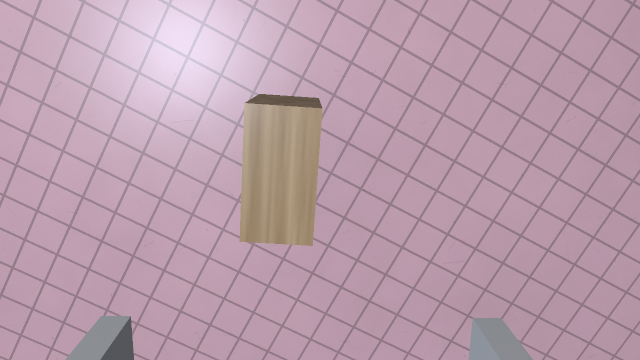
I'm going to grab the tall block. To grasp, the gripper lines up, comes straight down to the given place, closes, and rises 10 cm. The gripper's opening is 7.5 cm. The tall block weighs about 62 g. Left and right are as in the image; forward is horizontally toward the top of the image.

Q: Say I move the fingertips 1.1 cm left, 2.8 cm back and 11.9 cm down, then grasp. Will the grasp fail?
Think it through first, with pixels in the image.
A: Open fingertips: (202, 261) and (360, 263)
Their height above the table: 3.3 cm
Way in: clear.
Between the pads: nothing. They close 1.0 cm to the side of it.
Answer: Yes.

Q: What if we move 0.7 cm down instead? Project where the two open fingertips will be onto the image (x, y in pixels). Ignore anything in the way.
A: (144, 336) and (459, 337)

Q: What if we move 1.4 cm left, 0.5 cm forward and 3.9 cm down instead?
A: (130, 264) and (382, 266)

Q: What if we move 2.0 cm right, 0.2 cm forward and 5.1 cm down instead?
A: (248, 255) and (477, 257)

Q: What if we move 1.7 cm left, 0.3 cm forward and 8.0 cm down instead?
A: (160, 224) and (357, 226)

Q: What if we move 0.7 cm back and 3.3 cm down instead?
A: (175, 310) and (430, 311)

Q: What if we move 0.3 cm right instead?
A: (149, 353) and (483, 354)

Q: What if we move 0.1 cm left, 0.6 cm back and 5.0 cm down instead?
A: (186, 281) and (416, 283)
